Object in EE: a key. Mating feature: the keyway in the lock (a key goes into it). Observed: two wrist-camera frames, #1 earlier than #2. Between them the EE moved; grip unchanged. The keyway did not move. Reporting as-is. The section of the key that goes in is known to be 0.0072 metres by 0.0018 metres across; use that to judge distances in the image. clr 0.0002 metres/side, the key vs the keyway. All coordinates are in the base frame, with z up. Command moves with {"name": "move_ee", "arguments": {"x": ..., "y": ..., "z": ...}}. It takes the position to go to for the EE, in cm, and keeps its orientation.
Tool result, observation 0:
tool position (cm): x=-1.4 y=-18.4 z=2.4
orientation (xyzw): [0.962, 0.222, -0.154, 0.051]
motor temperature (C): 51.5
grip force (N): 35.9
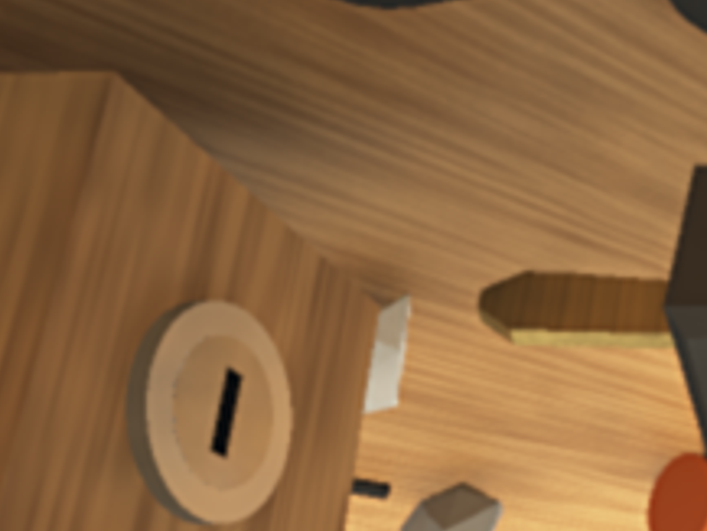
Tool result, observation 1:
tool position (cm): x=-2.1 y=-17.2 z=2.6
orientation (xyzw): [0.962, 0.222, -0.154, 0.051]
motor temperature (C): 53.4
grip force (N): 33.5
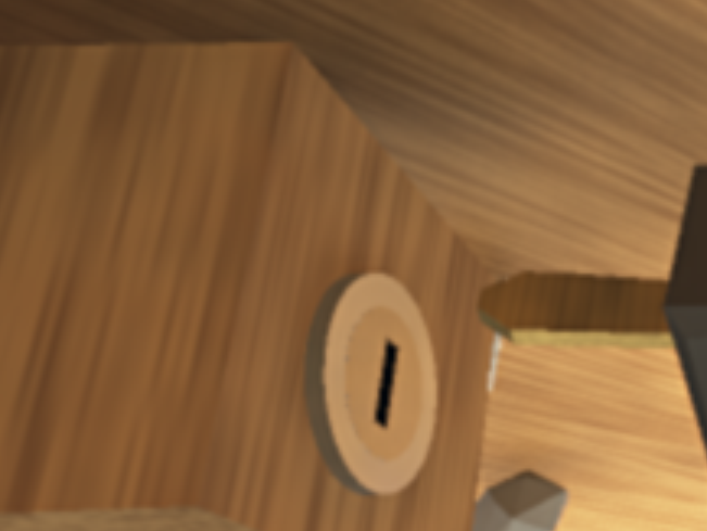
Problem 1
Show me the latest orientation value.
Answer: [0.962, 0.222, -0.154, 0.051]
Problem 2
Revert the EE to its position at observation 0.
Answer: {"name": "move_ee", "arguments": {"x": -1.4, "y": -18.4, "z": 2.4}}
